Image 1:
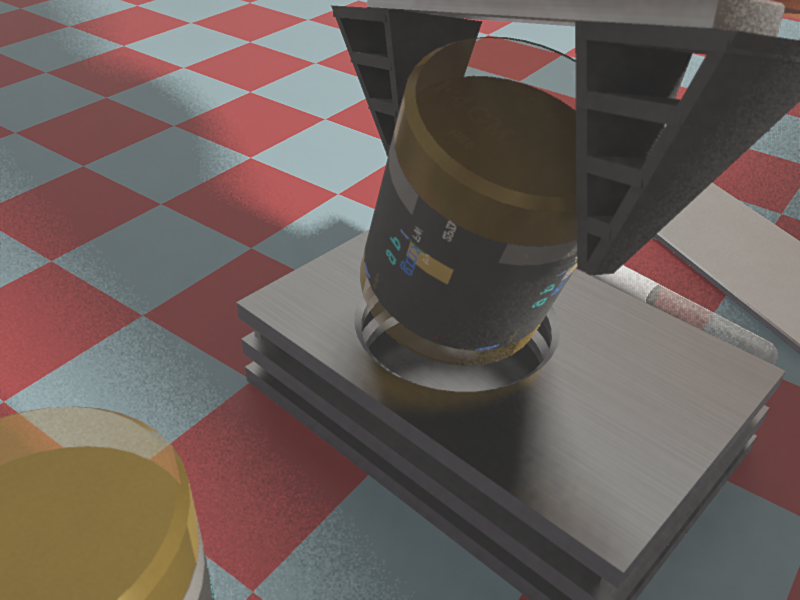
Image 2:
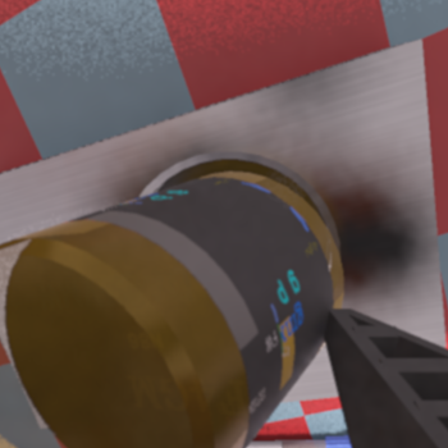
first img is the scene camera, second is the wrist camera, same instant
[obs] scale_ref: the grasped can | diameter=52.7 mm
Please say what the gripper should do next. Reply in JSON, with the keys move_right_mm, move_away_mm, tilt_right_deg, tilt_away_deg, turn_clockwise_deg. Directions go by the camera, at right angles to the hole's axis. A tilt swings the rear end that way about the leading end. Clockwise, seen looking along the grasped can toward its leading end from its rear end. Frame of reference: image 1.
{"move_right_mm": 2.3, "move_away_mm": -3.6, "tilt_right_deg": -11, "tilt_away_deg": 16, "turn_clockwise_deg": 0}
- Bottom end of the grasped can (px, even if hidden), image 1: [451, 287]
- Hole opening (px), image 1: [456, 319]
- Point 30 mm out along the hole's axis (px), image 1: [464, 230]
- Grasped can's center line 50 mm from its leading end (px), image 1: [504, 163]
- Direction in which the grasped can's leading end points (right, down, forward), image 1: [-0.19, 0.56, 0.81]
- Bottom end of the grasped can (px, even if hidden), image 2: [237, 279]
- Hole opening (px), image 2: [224, 265]
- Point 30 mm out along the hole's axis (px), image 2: [208, 311]
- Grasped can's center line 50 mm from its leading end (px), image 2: [119, 362]
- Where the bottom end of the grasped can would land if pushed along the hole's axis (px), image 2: [240, 268]
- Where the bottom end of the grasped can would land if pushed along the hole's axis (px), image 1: [449, 310]

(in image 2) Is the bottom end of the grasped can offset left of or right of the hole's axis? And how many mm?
Right, 4.2 mm

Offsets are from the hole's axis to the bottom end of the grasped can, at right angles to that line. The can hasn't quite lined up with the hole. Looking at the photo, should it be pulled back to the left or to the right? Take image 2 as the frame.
It should be pulled back to the left.
